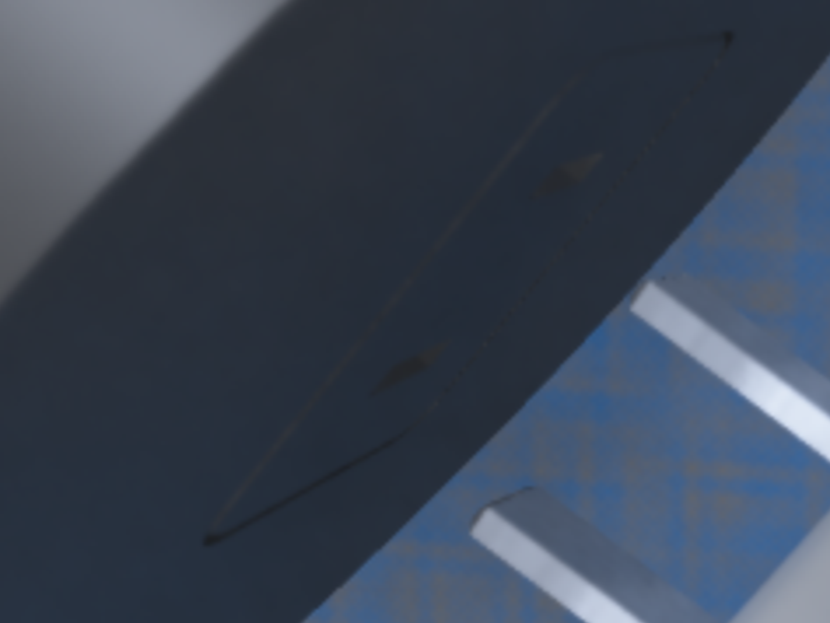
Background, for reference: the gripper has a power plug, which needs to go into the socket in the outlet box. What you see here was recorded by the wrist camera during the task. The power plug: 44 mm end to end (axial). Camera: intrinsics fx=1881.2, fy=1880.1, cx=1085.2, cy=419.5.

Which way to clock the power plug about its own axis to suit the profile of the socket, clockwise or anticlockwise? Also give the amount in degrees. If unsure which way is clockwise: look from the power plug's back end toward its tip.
5.6 degrees anticlockwise
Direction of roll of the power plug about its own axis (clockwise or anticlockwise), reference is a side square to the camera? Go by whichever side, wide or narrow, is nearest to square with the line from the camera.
anticlockwise
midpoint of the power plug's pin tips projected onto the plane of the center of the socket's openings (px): [448, 286]
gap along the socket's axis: 8 mm
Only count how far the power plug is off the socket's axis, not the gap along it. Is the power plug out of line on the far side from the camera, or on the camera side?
On the camera side, 5 mm.
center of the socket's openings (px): [488, 272]
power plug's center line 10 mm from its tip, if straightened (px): [741, 539]
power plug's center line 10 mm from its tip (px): [749, 527]
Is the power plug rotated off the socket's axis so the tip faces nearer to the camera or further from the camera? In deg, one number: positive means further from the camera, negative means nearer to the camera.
+5.1
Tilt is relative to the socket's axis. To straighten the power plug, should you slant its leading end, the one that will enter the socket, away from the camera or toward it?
toward
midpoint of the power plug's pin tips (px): [575, 396]
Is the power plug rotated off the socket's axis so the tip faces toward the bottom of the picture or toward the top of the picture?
down
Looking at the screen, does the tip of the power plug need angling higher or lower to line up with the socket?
Higher
